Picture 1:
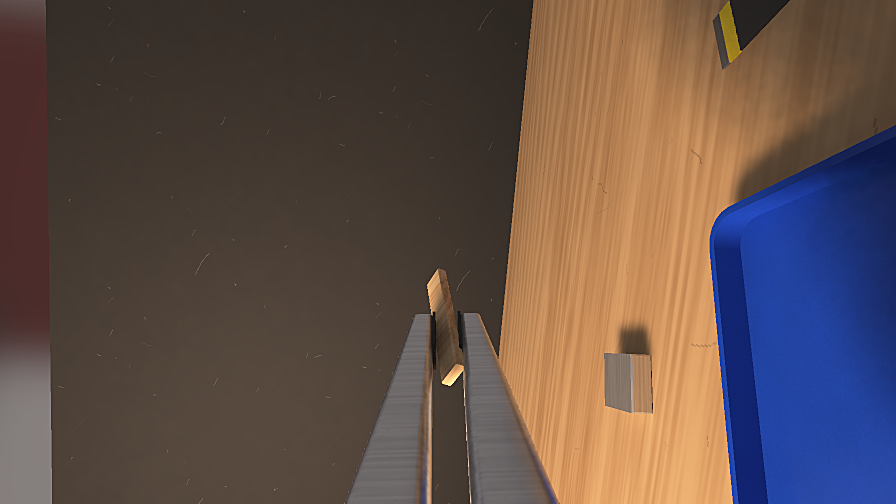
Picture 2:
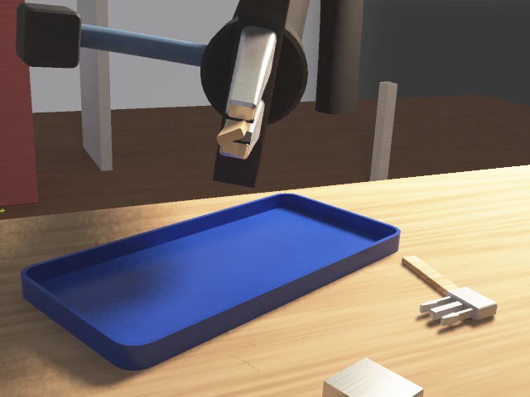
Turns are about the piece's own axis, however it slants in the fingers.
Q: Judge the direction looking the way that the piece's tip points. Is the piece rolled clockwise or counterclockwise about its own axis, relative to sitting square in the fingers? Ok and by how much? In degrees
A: Clockwise, 31°
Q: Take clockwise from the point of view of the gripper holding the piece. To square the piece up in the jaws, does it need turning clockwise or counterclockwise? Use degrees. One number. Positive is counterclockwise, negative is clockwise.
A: +31
